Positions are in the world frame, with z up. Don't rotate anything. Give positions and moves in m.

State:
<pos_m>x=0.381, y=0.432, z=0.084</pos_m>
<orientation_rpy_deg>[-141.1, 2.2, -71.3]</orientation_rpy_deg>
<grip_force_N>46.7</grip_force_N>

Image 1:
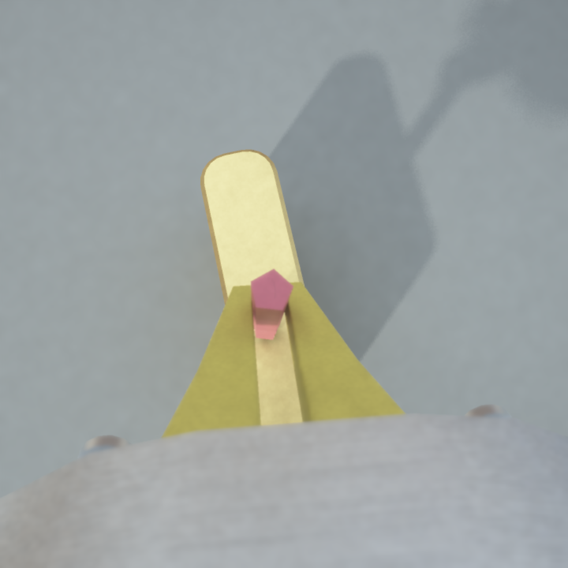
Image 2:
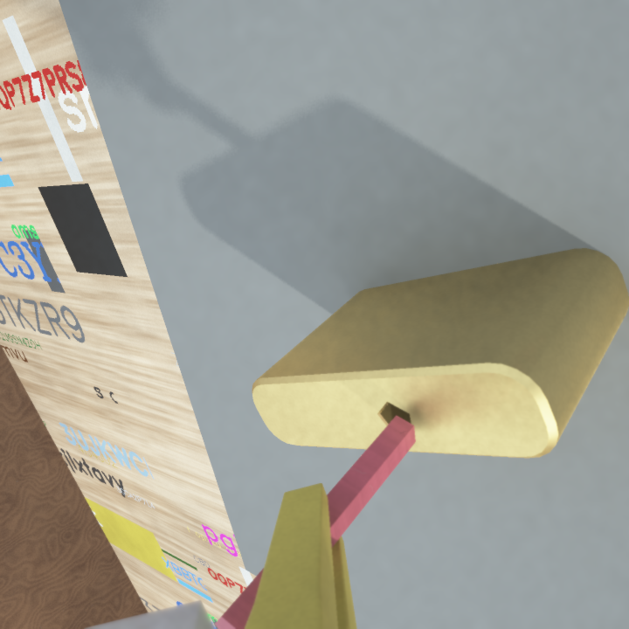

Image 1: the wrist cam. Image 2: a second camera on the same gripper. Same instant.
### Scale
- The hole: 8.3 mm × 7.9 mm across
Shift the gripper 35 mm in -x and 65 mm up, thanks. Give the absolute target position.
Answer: x=0.346, y=0.432, z=0.149
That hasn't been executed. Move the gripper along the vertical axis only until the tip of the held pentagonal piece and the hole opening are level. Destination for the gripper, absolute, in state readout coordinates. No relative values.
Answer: x=0.381, y=0.432, z=0.081
